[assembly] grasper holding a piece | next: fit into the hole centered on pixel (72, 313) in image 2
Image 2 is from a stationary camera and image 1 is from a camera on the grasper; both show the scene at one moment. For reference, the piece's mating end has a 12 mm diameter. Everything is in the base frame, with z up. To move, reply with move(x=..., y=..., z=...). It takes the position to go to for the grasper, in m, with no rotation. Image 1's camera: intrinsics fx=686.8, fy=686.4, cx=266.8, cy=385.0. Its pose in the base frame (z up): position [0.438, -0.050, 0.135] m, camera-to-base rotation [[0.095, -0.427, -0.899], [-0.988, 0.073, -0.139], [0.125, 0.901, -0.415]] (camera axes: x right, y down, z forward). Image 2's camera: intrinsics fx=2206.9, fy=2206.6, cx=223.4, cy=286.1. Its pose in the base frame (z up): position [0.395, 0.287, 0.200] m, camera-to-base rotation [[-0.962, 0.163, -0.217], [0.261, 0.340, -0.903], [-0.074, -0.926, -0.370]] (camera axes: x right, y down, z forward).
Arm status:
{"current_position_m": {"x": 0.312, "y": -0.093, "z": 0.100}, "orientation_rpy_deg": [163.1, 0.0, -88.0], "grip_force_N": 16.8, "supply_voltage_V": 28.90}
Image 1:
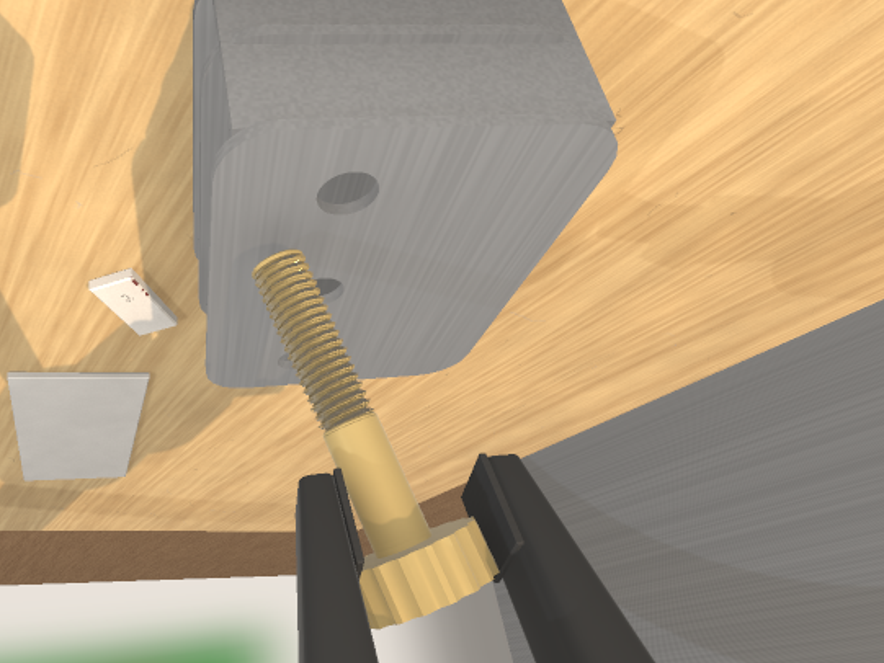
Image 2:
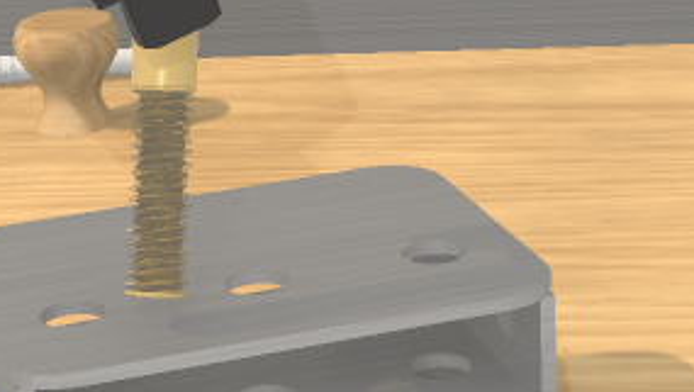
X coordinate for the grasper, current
0.312 m

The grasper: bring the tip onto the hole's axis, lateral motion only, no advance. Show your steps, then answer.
Now at {"x": 0.312, "y": -0.093, "z": 0.100}
Move by {"x": 0.013, "y": -0.014, "z": 0.000}
x: 0.312 + 0.013 = 0.325
y: -0.093 - 0.014 = -0.107
z: 0.100 + 0.000 = 0.100
Final answer: move(x=0.325, y=-0.107, z=0.100)
